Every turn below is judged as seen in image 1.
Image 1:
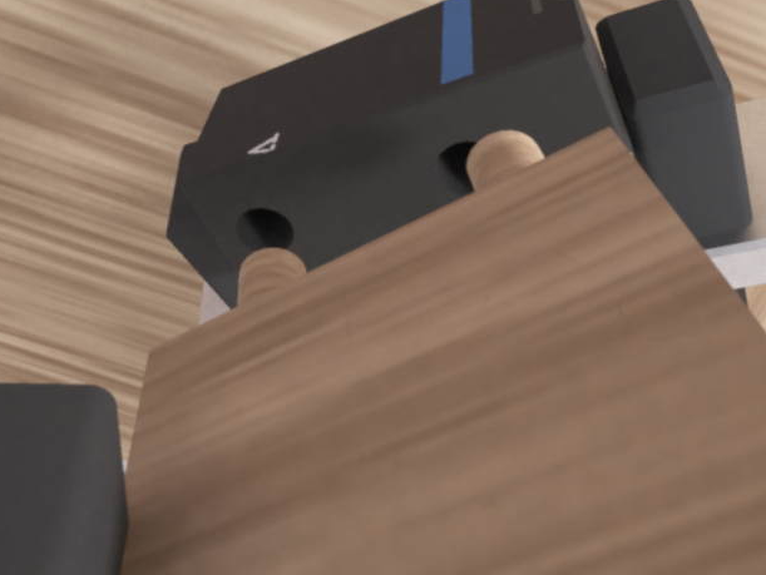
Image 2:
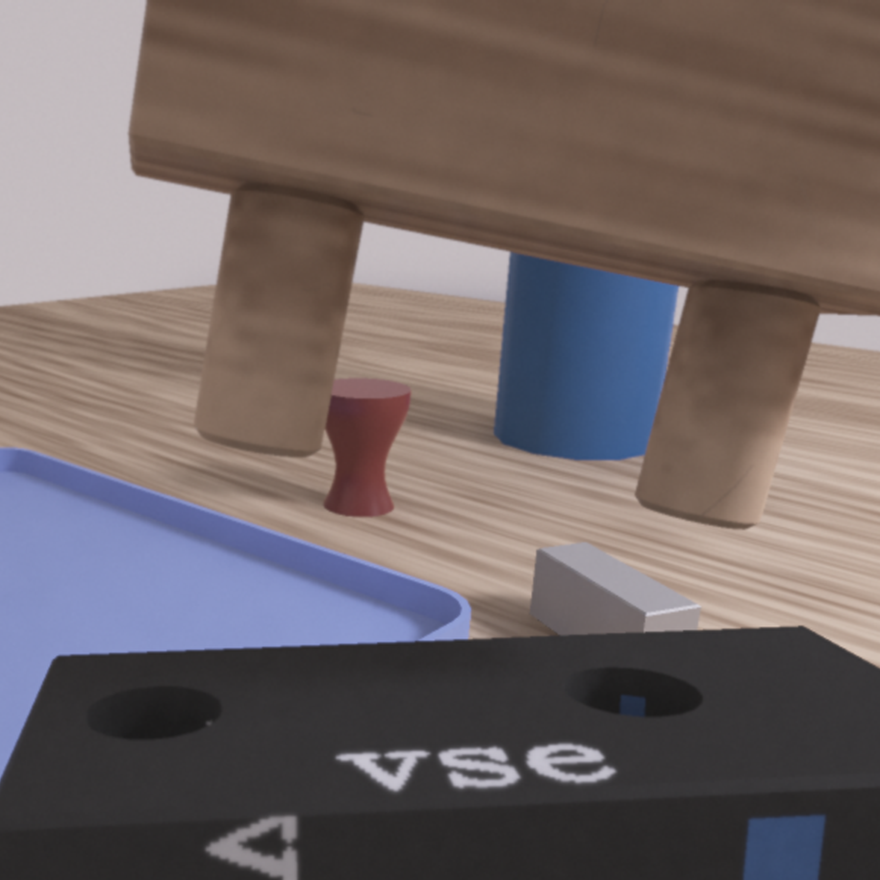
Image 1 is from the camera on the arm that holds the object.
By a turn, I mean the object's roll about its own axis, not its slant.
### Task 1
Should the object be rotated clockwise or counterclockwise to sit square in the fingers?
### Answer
clockwise
